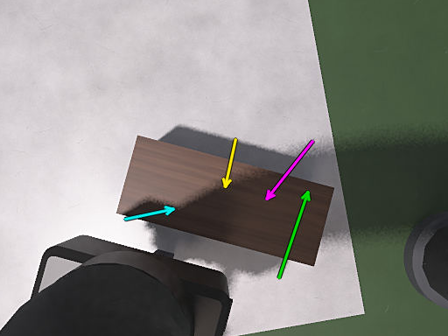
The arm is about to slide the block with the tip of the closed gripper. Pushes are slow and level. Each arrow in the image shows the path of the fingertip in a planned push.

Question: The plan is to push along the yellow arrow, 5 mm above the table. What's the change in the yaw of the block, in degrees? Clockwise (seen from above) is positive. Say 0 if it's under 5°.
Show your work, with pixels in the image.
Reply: The push goes from (235, 139) to (225, 186).
In the image, it goes mostly down.
The center of mass is at (224, 198).
The push's line passes through the center of mass.
Pushing down, through the center of mass, slides it with almost no turn.
Answer: 0
